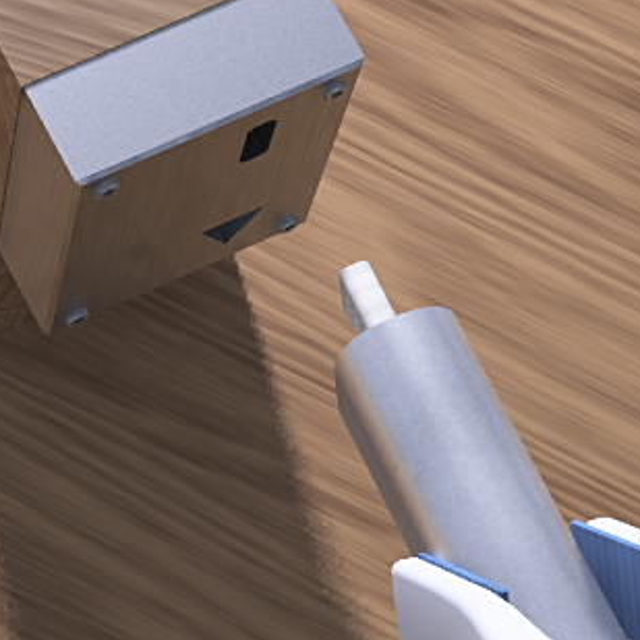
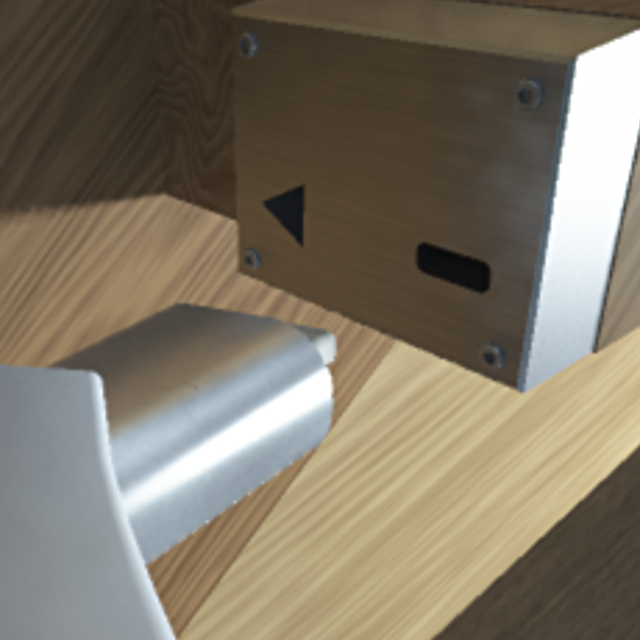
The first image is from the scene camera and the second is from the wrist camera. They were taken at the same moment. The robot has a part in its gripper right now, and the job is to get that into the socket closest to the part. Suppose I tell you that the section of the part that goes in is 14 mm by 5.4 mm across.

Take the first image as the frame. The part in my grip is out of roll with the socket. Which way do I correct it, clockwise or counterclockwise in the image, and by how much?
Clockwise, by 8°.
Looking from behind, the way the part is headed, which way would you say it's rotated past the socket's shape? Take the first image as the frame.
Counterclockwise.
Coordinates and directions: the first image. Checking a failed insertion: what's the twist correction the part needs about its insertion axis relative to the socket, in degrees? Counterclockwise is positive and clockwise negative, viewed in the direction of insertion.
-8°
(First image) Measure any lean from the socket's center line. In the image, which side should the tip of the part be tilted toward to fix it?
Left
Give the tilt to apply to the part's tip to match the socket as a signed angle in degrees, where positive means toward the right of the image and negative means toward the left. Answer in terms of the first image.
-2°
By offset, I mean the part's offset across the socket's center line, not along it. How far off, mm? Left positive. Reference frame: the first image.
-2.2 mm
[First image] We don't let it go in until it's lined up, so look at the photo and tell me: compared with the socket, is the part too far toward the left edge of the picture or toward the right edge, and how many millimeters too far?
Toward the right edge, 2.2 mm
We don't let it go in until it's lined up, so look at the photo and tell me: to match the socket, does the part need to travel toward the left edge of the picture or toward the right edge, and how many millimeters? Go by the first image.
Toward the left edge, 2.2 mm
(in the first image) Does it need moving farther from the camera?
No.
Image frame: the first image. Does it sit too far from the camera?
Yes.
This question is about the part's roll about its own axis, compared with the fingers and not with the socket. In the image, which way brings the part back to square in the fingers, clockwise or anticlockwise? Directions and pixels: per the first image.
clockwise
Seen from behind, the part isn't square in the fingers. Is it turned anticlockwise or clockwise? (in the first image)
anticlockwise
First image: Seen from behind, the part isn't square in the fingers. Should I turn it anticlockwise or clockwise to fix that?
clockwise
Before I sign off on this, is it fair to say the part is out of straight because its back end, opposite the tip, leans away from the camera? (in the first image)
No
